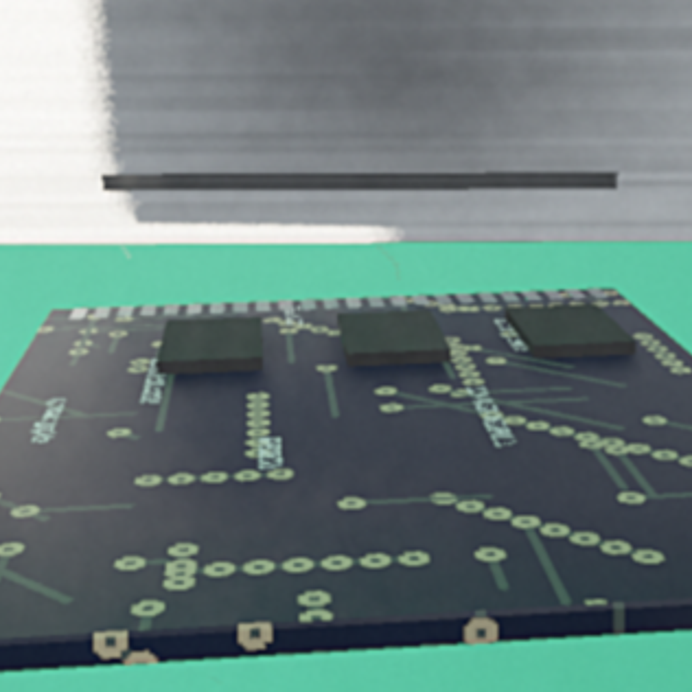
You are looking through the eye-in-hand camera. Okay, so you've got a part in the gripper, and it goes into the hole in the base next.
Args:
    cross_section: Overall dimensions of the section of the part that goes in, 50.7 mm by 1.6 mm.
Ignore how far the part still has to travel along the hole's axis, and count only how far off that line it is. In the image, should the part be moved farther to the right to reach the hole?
Yes
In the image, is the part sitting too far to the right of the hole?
No
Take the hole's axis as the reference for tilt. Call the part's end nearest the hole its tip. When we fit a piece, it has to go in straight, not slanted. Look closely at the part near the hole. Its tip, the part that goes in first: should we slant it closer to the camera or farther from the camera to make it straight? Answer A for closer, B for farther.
A
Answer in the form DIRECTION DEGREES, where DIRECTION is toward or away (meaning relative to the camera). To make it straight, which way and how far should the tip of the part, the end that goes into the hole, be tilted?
toward 18
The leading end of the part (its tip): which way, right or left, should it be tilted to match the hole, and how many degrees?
Right, 4°
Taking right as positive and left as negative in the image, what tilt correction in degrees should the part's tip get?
4°
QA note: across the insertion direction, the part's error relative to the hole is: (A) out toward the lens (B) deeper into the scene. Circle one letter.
B
